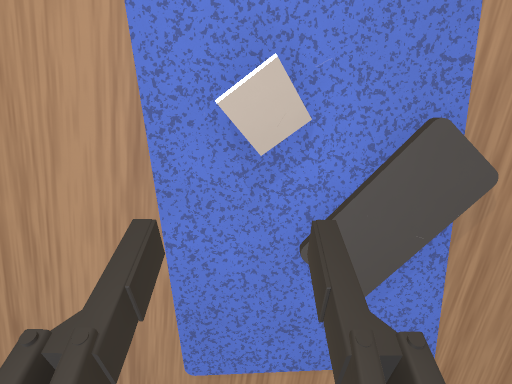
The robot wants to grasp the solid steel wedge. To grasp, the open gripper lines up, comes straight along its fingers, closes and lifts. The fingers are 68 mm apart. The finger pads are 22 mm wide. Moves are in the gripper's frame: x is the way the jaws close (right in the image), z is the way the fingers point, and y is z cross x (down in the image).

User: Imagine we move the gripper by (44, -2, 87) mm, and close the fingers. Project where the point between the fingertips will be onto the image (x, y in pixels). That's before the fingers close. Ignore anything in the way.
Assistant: (307, 144)

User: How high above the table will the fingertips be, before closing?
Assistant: 9 mm

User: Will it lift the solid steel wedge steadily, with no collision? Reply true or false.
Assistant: false
